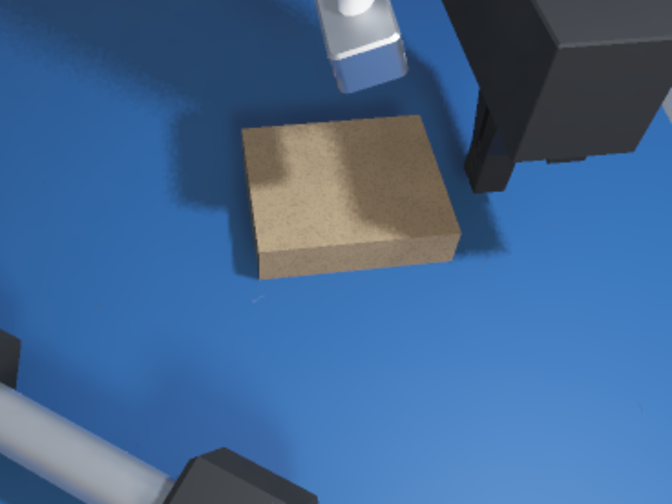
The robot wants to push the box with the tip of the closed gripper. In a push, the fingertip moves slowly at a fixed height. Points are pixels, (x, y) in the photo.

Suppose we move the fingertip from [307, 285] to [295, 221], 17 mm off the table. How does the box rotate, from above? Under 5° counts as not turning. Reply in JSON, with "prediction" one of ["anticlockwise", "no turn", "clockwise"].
{"prediction": "clockwise"}

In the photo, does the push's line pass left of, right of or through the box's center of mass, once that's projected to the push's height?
Left of it

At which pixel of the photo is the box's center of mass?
[343, 193]
